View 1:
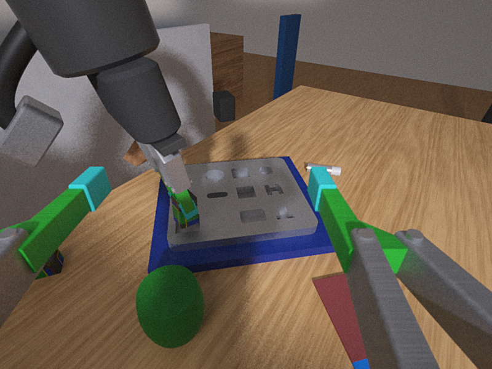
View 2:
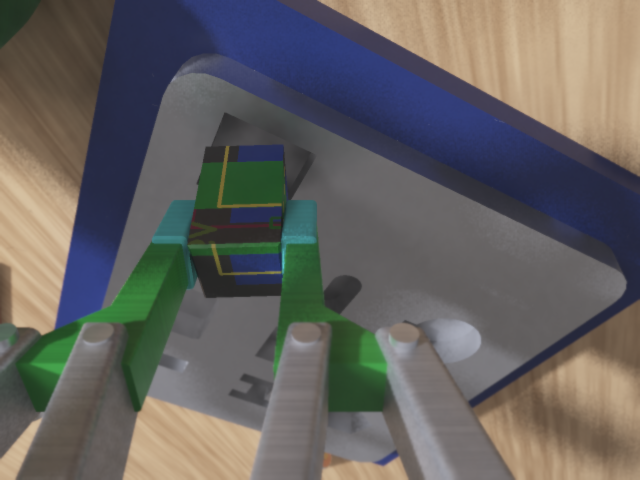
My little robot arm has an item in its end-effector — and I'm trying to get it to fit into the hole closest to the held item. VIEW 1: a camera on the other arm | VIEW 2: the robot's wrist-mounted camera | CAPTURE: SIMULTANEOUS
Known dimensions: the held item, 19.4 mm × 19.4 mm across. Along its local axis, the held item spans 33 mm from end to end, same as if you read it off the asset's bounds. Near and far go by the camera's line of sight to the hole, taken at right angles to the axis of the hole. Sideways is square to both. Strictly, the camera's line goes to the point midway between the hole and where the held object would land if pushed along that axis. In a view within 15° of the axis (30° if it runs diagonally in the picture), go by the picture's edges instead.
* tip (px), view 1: (186, 221)
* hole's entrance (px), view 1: (187, 223)
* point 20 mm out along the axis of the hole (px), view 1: (185, 209)
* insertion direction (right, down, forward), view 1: [-0.02, 0.79, 0.62]
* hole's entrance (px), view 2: (254, 170)
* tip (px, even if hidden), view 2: (249, 173)
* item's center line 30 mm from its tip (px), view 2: (240, 262)
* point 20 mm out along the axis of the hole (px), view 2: (238, 218)
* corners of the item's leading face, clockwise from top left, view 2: (208, 146), (281, 144), (286, 196), (220, 198)
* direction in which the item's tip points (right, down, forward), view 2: [-0.03, -0.76, 0.65]
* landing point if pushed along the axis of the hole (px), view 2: (252, 165)
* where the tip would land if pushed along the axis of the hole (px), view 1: (186, 224)
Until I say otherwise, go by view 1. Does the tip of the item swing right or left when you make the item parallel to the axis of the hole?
right
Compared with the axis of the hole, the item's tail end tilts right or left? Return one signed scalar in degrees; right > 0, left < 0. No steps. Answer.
4
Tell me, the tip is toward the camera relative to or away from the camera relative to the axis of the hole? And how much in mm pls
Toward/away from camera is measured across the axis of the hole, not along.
toward, 1.0 mm
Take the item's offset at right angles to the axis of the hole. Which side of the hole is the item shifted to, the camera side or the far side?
The camera side, 1.0 mm.
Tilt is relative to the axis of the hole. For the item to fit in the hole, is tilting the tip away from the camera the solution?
Yes
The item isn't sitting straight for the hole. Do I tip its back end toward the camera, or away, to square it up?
Toward
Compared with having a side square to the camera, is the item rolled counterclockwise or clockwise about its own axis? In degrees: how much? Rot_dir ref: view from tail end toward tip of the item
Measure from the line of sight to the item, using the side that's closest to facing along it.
counterclockwise, 22°
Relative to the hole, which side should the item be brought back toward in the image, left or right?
Right
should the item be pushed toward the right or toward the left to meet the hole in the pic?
toward the right
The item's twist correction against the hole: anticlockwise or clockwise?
The twist correction is clockwise.
